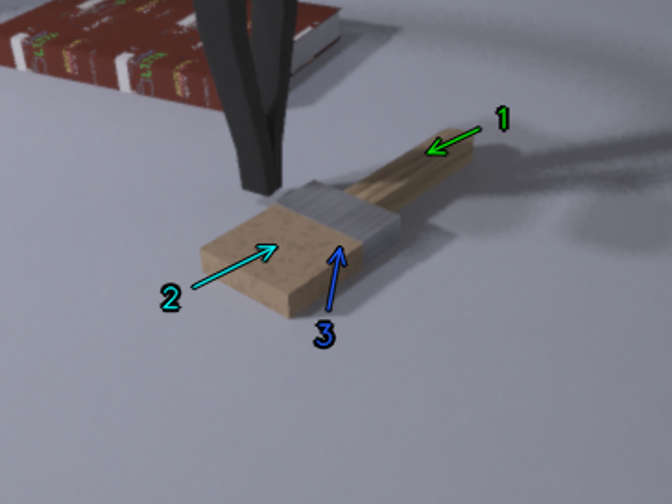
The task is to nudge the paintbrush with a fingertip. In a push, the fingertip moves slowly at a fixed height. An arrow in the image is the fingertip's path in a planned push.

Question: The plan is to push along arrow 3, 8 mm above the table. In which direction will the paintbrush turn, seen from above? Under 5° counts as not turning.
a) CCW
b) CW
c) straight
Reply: b
